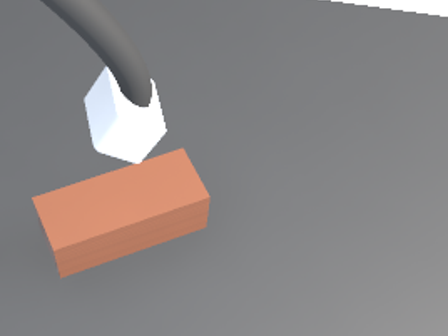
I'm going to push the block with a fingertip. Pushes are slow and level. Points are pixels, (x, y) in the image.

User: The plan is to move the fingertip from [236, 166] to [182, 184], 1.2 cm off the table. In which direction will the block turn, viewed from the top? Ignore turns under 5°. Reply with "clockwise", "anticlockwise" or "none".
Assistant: none
